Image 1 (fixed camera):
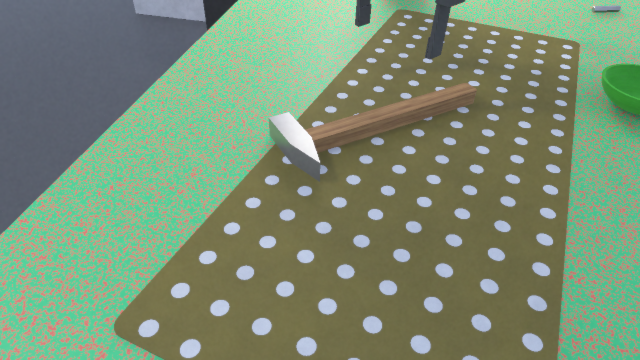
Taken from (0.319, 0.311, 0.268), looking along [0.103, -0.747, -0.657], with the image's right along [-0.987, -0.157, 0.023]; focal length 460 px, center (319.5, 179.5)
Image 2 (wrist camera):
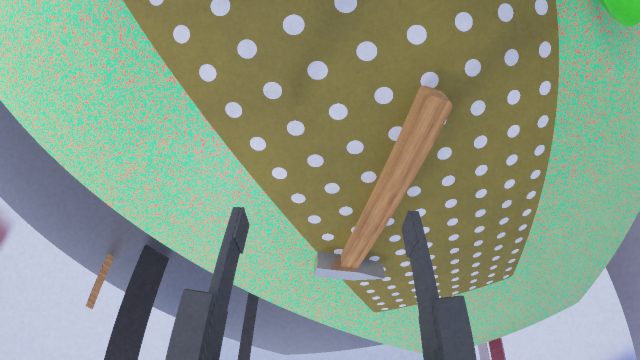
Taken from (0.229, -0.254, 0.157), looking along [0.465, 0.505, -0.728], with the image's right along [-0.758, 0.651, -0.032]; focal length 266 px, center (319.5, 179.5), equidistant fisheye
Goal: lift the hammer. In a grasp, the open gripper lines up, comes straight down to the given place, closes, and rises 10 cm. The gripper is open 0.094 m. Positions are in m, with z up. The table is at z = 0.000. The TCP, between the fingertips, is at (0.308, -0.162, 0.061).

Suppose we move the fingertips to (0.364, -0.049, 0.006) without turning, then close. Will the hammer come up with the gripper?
Yes

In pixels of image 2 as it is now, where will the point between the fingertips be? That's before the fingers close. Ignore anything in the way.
(354, 249)
